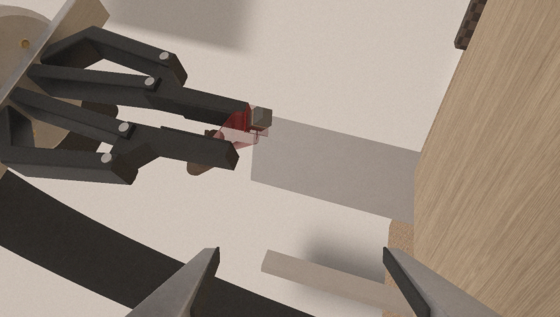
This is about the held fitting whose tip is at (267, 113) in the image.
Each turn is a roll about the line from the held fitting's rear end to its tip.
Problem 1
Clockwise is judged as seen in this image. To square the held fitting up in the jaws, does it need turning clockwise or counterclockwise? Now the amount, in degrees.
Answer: Clockwise, 19°
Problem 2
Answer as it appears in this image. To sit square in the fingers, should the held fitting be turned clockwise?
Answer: Yes
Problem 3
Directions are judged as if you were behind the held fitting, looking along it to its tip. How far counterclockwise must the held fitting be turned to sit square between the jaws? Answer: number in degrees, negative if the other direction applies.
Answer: 19
